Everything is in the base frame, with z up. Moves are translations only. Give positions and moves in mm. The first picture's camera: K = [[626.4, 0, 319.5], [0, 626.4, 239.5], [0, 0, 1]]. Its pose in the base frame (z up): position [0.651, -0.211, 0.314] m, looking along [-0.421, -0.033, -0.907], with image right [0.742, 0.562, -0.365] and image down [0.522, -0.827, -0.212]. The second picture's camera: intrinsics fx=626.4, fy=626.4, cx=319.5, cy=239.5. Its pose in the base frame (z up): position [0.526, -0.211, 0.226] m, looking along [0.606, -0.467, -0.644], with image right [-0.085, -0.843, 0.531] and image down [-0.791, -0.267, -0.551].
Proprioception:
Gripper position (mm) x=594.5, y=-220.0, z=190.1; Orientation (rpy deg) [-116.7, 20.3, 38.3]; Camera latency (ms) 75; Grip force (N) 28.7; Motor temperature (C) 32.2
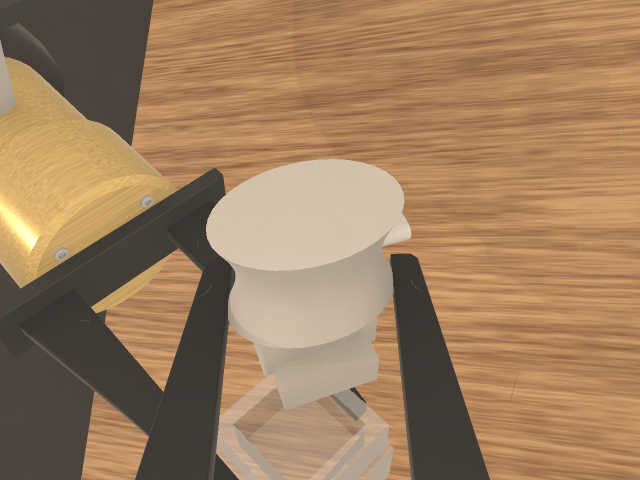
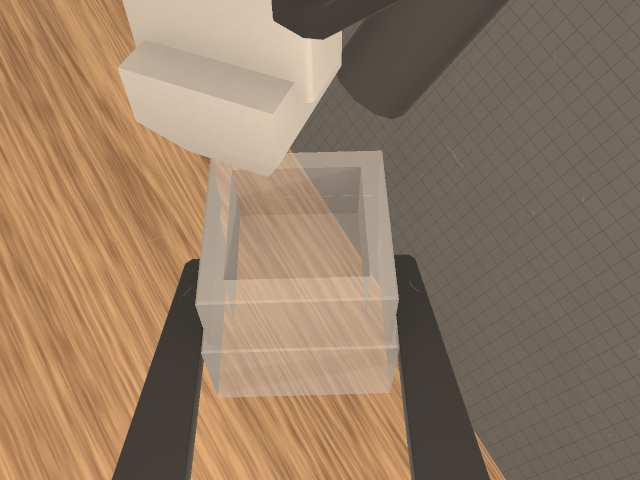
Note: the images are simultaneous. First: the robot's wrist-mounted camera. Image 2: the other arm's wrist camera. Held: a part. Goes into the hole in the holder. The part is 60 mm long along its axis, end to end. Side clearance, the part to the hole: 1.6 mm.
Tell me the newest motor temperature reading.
32.2 C
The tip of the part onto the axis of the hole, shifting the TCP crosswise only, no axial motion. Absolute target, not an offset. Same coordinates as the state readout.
x=593.3, y=-225.7, z=193.8
